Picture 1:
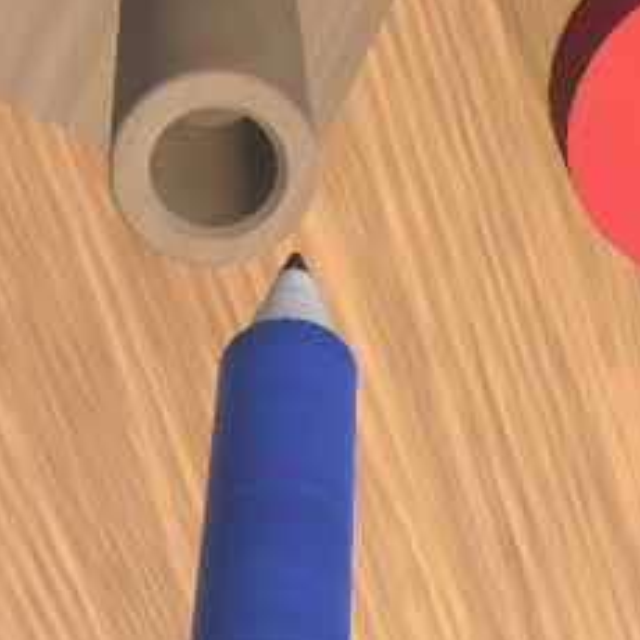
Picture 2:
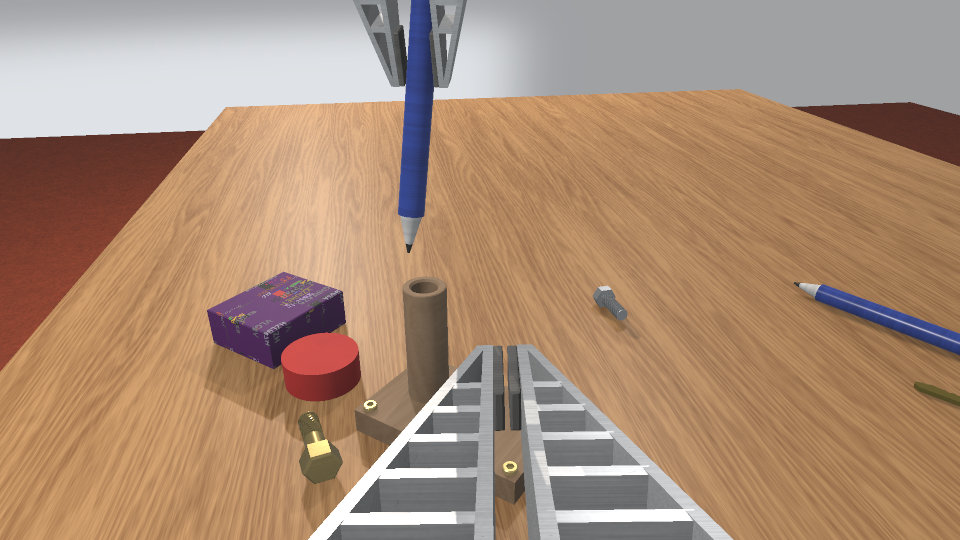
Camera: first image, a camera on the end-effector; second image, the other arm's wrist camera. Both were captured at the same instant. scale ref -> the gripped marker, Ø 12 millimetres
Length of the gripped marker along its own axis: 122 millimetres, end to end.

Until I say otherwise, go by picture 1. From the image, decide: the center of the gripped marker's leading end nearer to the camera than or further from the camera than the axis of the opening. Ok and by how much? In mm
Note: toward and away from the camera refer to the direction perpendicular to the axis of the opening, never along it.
Further, 2 mm
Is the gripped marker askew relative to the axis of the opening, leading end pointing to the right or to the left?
Right
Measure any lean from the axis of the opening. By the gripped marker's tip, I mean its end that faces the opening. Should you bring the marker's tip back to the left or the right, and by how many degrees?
The left, 5°
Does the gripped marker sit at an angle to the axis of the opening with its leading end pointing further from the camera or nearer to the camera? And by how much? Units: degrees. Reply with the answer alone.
Nearer, 9 degrees
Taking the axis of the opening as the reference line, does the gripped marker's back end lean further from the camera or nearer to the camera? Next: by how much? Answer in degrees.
Further, 9 degrees
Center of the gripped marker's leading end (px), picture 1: (295, 257)
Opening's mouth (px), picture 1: (213, 172)
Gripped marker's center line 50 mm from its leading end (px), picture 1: (271, 629)
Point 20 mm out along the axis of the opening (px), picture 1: (216, 258)
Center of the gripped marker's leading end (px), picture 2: (408, 252)
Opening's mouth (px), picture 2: (424, 286)
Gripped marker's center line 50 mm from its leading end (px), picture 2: (416, 143)
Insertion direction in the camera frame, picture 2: [0.00, 0.90, 0.44]
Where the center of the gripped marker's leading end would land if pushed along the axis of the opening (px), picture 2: (410, 283)
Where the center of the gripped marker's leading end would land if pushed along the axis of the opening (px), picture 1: (288, 189)
